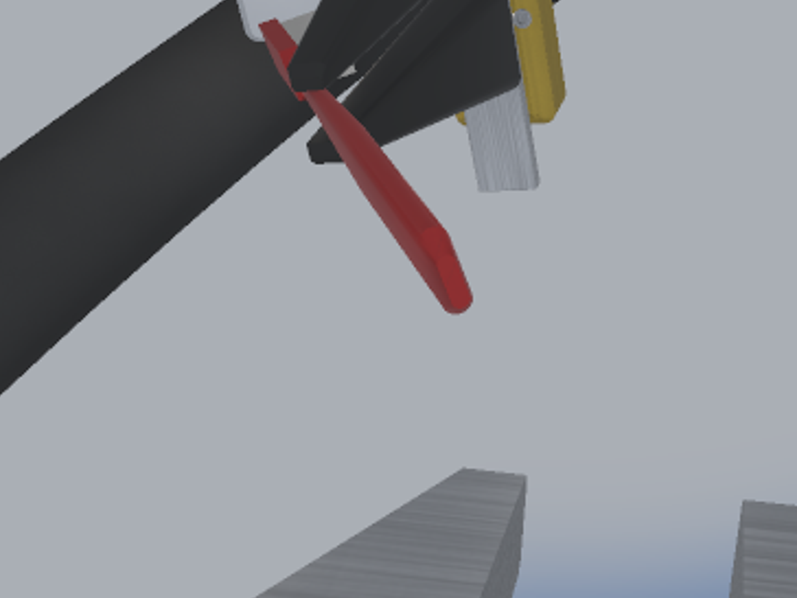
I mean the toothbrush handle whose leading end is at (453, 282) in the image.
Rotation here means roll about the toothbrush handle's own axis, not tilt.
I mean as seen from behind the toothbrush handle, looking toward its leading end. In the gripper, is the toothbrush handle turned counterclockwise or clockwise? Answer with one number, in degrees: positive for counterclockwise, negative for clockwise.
-8.8
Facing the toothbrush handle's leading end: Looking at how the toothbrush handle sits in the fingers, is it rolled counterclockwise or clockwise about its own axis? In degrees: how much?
8.8 degrees counterclockwise
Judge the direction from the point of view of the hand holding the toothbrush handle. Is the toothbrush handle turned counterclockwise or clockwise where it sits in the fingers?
Clockwise
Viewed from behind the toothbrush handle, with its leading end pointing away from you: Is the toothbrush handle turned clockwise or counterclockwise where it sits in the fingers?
Clockwise
